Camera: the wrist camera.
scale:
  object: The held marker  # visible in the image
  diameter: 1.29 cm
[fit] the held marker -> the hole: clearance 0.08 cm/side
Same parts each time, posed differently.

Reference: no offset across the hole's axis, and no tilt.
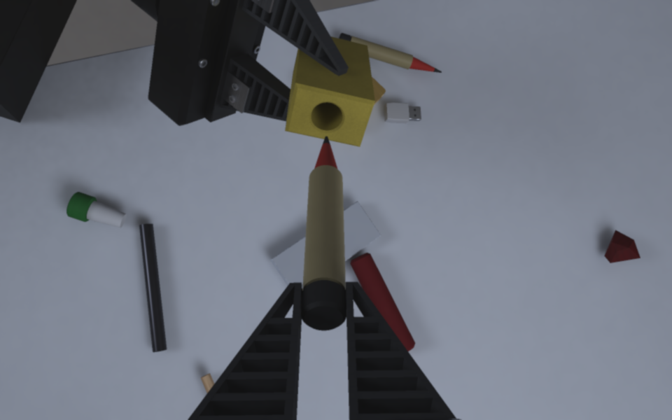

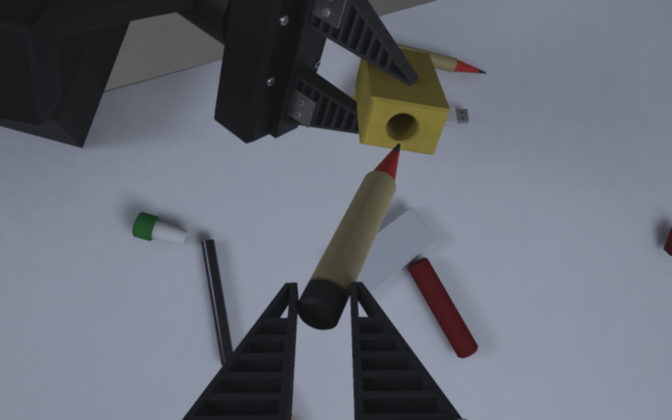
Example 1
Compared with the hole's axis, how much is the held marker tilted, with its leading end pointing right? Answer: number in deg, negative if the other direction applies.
19
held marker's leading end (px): [399, 144]
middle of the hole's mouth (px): [401, 128]

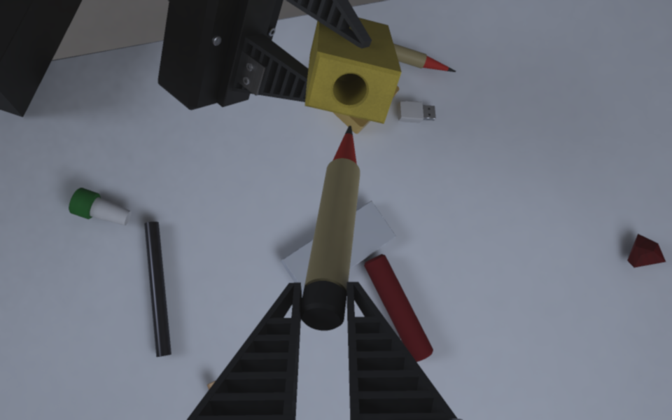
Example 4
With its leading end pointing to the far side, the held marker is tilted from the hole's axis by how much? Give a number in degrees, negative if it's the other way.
-6
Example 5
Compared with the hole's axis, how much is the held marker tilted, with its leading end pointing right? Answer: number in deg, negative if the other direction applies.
7
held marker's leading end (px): [350, 126]
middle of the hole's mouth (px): [349, 90]

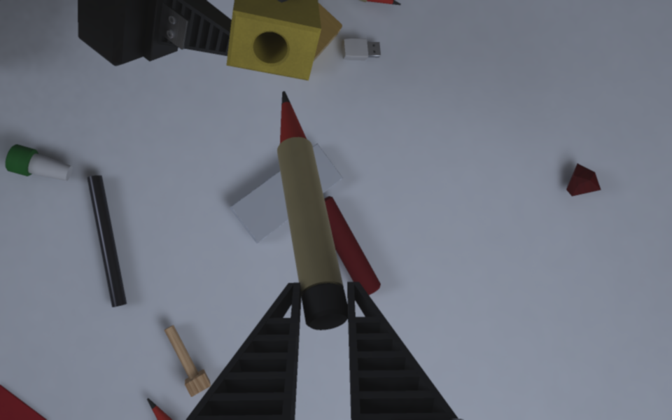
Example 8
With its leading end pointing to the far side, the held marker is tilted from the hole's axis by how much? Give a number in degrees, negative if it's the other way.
-9
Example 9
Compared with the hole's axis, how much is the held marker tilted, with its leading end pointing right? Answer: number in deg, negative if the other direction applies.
-8
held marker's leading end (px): [283, 92]
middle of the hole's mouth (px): [270, 49]

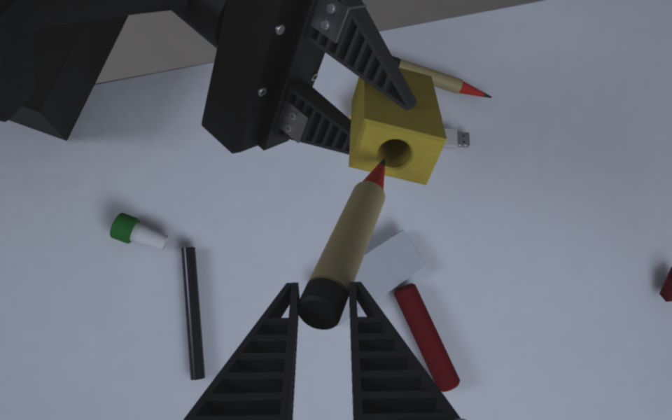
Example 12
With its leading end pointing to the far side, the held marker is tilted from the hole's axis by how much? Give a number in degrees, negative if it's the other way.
7
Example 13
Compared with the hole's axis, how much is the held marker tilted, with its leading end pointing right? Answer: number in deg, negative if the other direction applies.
12
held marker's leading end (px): [383, 160]
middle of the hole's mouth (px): [394, 154]

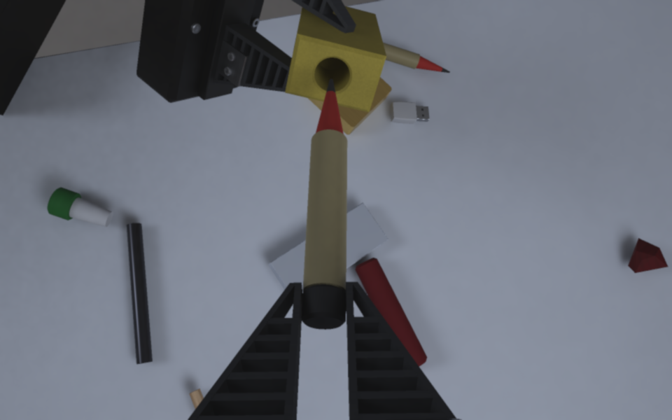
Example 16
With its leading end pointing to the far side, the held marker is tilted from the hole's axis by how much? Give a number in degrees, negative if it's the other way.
-23
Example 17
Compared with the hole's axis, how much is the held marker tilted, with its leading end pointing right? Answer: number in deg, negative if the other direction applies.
1
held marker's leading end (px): [331, 80]
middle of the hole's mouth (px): [332, 75]

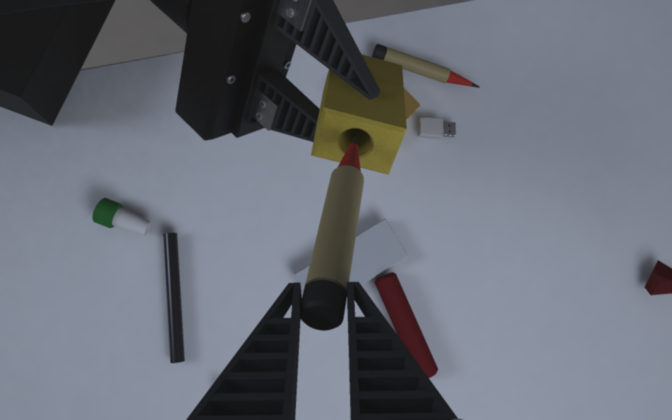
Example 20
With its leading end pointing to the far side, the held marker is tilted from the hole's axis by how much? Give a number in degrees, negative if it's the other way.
0
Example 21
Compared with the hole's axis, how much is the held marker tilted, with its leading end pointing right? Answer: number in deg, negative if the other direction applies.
4
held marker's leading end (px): [355, 137]
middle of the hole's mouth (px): [355, 143]

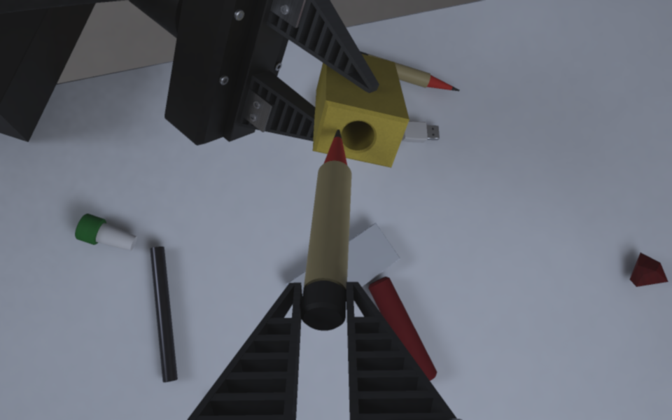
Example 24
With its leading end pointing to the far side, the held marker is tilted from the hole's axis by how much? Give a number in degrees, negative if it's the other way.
-4
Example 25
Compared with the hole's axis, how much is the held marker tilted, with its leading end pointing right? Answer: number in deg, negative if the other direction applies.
3
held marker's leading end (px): [338, 130]
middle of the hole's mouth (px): [357, 137]
